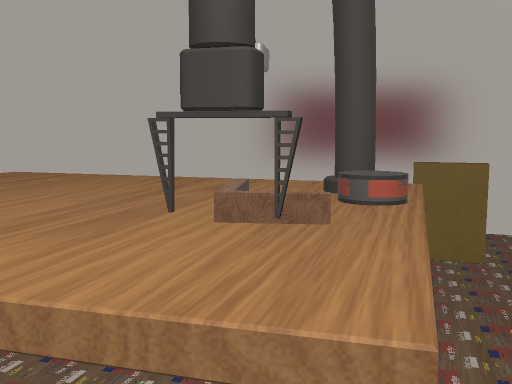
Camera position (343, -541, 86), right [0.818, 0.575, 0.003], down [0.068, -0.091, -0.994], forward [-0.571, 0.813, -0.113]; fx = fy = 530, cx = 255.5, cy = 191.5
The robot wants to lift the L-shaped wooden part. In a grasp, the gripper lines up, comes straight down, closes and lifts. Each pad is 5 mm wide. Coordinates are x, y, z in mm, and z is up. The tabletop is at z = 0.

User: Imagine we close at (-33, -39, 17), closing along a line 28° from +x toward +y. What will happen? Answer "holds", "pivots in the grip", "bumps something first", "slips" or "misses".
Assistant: holds
